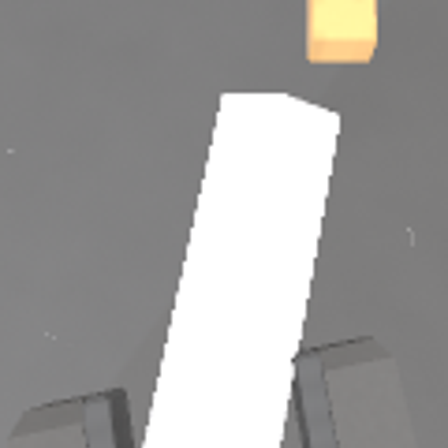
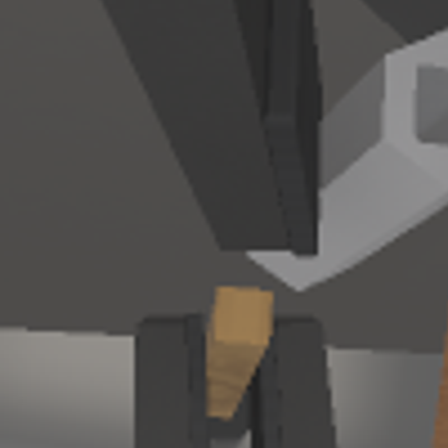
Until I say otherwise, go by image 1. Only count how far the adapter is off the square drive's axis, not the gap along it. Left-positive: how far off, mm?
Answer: 6.3 mm

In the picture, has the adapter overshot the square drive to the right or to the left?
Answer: It has overshot to the left.

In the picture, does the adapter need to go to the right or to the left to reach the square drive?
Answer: It needs to go to the right.

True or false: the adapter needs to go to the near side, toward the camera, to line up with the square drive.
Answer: True

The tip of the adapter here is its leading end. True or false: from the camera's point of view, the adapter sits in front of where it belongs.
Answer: False

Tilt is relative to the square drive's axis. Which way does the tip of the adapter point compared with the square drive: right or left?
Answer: Right
